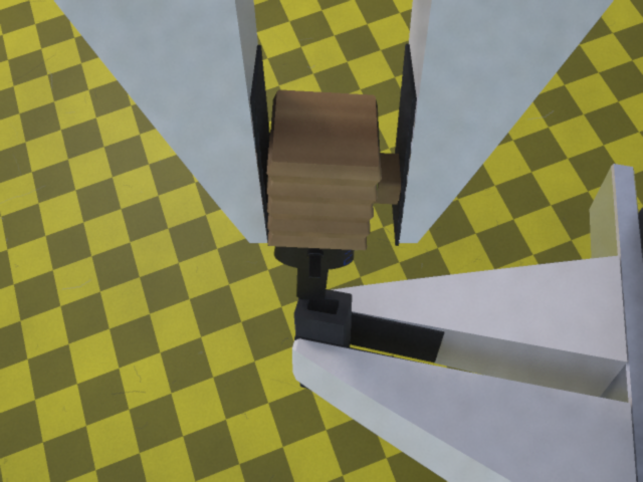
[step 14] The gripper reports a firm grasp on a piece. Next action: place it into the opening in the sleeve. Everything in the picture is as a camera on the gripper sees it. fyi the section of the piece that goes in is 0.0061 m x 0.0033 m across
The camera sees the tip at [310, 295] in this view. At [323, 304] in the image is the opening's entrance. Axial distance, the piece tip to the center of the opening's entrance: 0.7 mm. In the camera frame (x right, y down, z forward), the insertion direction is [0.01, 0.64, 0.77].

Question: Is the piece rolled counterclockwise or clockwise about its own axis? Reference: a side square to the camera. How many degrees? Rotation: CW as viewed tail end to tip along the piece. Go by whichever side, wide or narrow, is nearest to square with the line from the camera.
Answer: 3 degrees counterclockwise

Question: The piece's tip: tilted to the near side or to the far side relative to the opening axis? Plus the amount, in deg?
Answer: 4 degrees to the far side

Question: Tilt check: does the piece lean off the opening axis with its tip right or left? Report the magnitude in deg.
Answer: 4 degrees left

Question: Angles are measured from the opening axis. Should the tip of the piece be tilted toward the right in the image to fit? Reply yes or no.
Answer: yes

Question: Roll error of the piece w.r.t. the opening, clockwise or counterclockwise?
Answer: counterclockwise

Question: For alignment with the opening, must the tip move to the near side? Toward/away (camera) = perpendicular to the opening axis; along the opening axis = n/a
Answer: yes

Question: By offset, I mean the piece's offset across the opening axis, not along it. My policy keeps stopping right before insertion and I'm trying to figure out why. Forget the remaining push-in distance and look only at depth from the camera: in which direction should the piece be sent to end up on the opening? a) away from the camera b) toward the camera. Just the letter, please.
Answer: b

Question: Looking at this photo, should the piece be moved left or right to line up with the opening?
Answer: It should be moved right.

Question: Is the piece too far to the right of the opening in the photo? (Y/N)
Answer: N
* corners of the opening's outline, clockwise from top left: [310, 295], [339, 300], [336, 314], [306, 308]
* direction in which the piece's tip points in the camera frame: [-0.06, 0.58, 0.81]
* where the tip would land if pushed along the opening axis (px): [310, 297]
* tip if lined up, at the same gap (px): [323, 302]
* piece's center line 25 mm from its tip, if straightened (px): [306, 217]
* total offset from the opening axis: 0.34 cm
